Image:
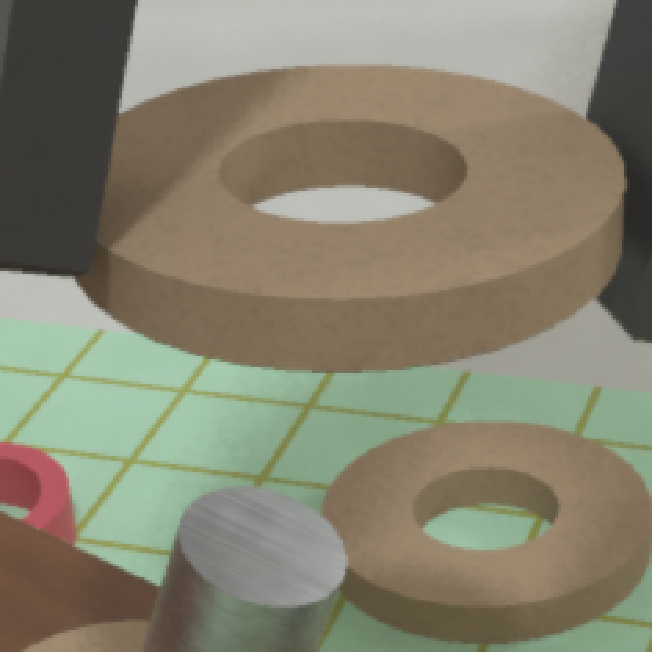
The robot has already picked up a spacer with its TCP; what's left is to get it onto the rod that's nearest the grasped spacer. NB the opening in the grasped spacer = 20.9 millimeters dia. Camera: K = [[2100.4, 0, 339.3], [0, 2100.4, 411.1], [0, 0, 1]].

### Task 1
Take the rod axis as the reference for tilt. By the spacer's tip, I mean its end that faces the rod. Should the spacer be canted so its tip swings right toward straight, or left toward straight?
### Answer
Left
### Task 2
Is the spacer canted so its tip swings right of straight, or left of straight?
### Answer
Right
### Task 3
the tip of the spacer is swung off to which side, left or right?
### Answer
right
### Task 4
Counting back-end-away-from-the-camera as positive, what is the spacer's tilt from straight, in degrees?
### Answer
5 degrees
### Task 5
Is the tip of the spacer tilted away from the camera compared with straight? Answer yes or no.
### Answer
no
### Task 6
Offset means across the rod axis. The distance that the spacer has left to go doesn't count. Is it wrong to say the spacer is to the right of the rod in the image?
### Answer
Yes
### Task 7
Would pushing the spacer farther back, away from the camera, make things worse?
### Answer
Yes
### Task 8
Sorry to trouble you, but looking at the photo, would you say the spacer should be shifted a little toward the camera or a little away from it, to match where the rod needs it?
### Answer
toward
